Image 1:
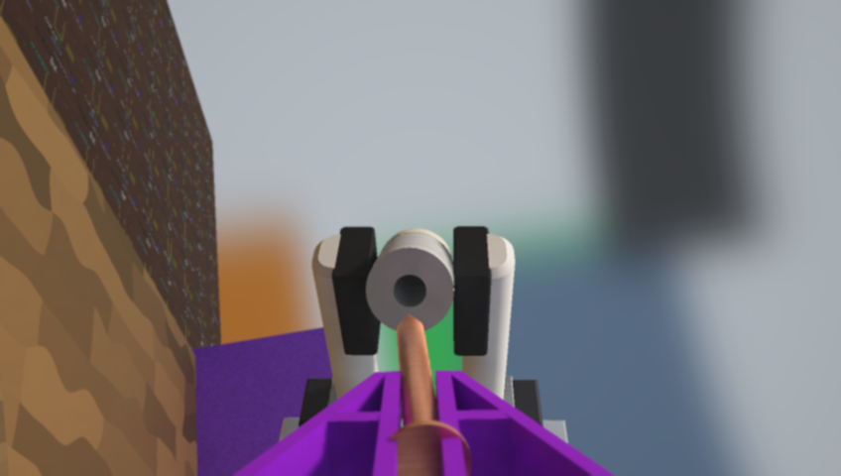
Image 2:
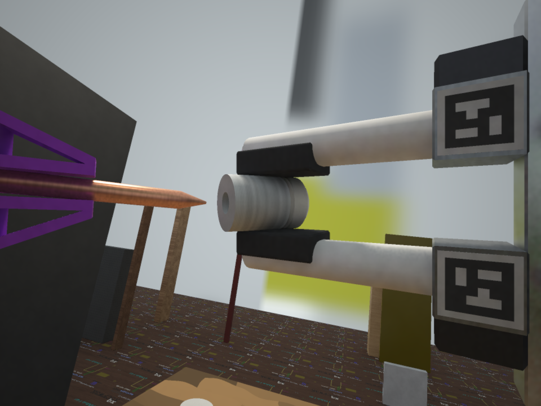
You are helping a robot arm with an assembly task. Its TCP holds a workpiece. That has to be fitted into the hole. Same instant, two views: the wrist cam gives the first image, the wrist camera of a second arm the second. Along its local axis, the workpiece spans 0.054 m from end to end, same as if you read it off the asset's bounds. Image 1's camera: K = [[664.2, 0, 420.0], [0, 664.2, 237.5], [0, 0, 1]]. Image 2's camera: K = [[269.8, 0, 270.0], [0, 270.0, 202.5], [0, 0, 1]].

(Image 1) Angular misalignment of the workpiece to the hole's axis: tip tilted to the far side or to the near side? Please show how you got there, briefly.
If it were straight, the workpiece would be seen about 17° from end-on
It's seen about 21° from end-on
Its rear end leans 21 - 17 = 4° to the far side, so its tip points to the near side
=> near side
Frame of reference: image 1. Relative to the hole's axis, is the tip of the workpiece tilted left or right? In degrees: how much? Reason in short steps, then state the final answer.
Tip at (408,316)
50 mm back along its center line: (424,450)
If it were straight, that would be at (384,424)
The difference has a component of 45.0 px right
At about 7.58 px/mm, that's 45.0 / 7.58 = 5.9 mm
Its rear end leans asin(5.9 / 50) = 7° that way, so its tip points left
=> left, 7 deg
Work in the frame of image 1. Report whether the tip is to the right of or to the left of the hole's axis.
right
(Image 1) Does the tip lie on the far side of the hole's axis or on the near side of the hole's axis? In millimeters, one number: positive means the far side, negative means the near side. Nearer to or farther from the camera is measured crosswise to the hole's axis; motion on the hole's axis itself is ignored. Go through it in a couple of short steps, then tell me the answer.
Image 1: tip at (408,316), hole at (409,290)
Image 2: tip at (206,202), hole at (225,203)
Let g be the gap along the axis, d the offset away from image 1's camera, and s the offset to the right in image 1
s ≈ 0.9 mm
In image 1 it looks 5.1 mm out along the axis: 0.25 g + 0.97 d - 0.01 s = 5.1
In image 2 it looks 5.8 mm out along the axis: 0.95 g - 0.3 d - 0.07 s = 5.8
Solving: g = 7.2 mm, d = 3.4 mm
=> 3.4
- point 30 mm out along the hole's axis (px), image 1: (399,334)
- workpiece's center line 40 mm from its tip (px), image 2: (35,184)
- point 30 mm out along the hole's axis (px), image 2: (121,203)
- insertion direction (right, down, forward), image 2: [0.89, 0.00, 0.46]
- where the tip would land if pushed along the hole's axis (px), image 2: (228,202)
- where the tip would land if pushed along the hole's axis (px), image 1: (410,306)
